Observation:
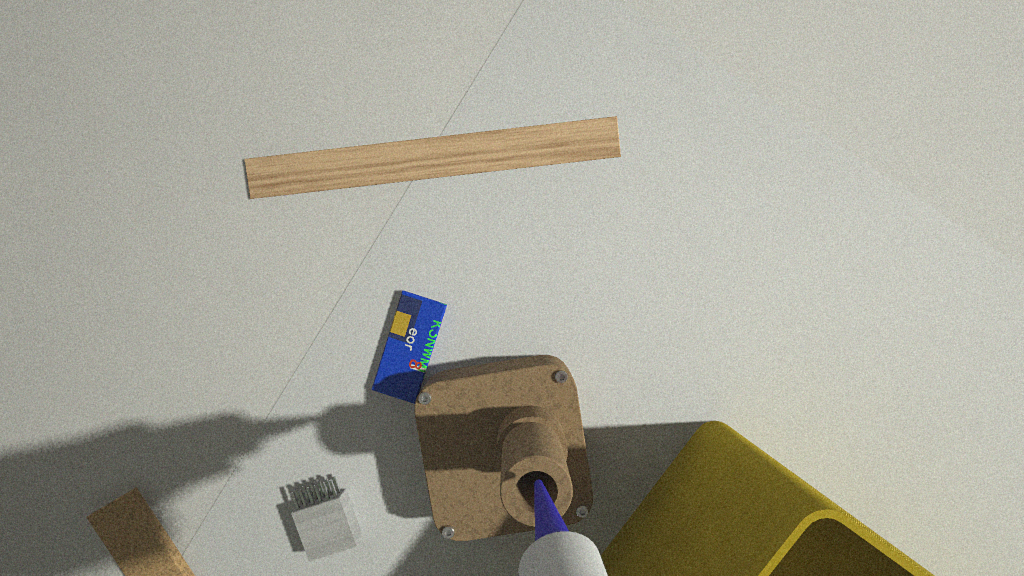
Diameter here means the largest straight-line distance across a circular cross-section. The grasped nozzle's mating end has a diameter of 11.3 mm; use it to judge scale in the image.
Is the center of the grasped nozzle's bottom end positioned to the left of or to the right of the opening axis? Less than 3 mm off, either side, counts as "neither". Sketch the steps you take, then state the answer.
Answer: Leading end at x=538, y=483, opening at x=536, y=491
Gap along the axis ≈ 5.9 mm
Pushed straight in, it lands at x=537, y=473
Its miss has a component of 2.8 px to the right
Scale that way ≈ 3.26 px/mm
Offset = 2.8 / 3.26 = 0.9 mm
=> neither
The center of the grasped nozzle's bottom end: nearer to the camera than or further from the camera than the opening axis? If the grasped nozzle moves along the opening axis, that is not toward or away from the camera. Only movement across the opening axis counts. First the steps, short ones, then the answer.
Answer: Leading end at x=538, y=483, opening at x=536, y=491
Gap along the axis ≈ 5.9 mm
Pushed straight in, it lands at x=537, y=473
Its miss has a component of 18.0 px nearer to the camera
Scale that way ≈ 3.17 px/mm
Offset = 18.0 / 3.17 = 5.7 mm
=> Nearer
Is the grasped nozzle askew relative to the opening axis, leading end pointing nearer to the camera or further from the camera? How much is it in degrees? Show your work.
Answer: If it were straight, the grasped nozzle would be seen about 27° from end-on
It's seen about 38° from end-on
Its back end leans 38 - 27 = 11° further from the camera, so its leading end points nearer to the camera
=> Nearer, 11°
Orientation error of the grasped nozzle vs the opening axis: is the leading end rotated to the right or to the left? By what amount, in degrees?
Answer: Left, 5°
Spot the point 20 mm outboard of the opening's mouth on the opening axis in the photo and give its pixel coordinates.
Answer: x=540, y=530
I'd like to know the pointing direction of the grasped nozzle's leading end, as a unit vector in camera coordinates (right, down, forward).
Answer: [-0.11, -0.24, 0.96]
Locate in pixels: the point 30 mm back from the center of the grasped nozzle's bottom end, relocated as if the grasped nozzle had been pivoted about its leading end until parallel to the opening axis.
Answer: x=545, y=547
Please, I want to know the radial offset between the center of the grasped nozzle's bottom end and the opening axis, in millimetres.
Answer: 5.8 mm
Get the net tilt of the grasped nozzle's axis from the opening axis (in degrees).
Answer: 12°
